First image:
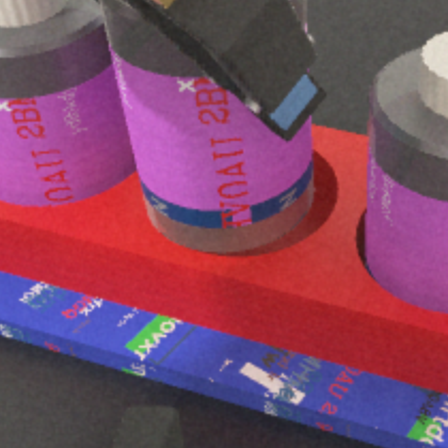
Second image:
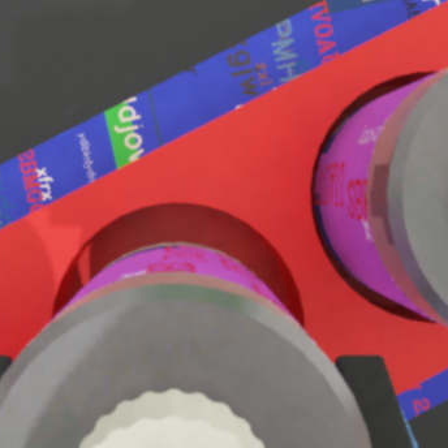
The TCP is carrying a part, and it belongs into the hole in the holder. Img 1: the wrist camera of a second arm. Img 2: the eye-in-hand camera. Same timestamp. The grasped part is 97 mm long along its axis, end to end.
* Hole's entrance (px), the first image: (247, 190)
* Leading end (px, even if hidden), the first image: (231, 197)
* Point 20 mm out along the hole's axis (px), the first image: (242, 145)
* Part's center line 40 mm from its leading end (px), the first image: (219, 101)
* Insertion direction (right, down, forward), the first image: [-0.03, 0.76, 0.65]
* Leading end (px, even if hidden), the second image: (176, 356)
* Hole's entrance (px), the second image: (177, 330)
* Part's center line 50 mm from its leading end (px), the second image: (174, 418)
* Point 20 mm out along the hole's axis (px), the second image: (178, 347)
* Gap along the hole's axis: 0.6 mm
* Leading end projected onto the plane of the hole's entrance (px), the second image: (176, 356)
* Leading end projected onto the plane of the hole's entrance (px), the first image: (232, 198)
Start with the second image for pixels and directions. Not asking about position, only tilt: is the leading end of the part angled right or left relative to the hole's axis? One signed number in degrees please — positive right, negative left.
1
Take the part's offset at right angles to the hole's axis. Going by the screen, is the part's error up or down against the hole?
The error is down on the screen.
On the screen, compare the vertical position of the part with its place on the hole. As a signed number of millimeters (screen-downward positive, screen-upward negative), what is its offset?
+6.3 mm
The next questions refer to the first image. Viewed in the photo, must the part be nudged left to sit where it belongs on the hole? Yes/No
No
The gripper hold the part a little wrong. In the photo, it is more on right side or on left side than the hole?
Left side
